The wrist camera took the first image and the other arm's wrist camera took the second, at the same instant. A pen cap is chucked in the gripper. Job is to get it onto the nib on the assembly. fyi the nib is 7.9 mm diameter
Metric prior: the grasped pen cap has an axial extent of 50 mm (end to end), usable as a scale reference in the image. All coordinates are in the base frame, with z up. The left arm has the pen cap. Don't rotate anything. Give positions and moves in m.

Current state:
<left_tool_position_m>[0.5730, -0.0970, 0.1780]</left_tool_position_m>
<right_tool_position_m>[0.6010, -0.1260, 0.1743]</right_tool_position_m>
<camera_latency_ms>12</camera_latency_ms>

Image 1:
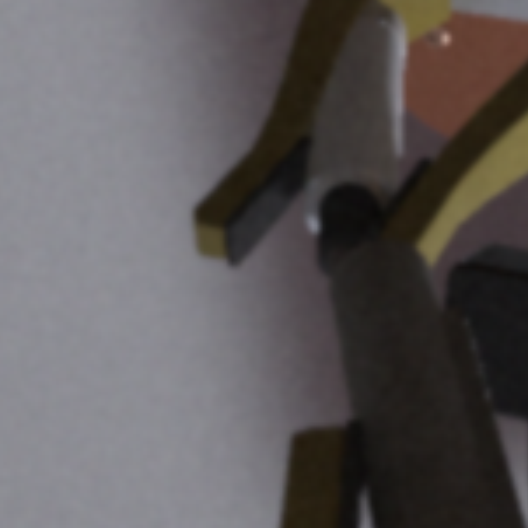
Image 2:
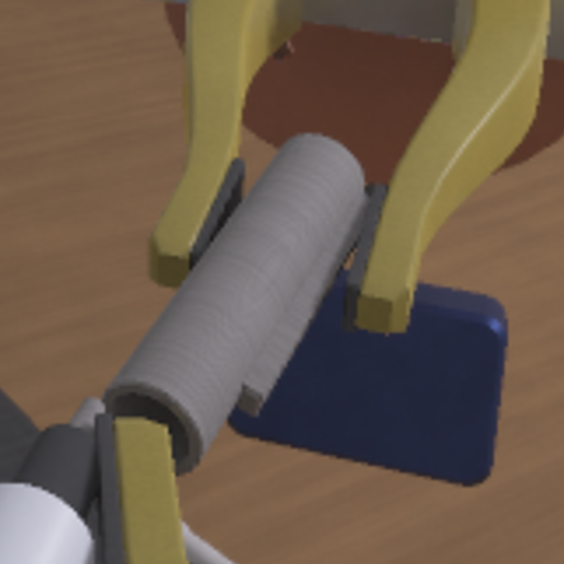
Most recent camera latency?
12 ms
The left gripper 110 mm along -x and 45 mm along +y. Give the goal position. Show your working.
Now at [0.5730, -0.0970, 0.1780]
Move by [-0.1100, 0.0450, 0.0000]
x: 0.5730 - 0.1100 = 0.4630
y: -0.0970 + 0.0450 = -0.0520
z: 0.1780 + 0.0000 = 0.1780
So: [0.4630, -0.0520, 0.1780]
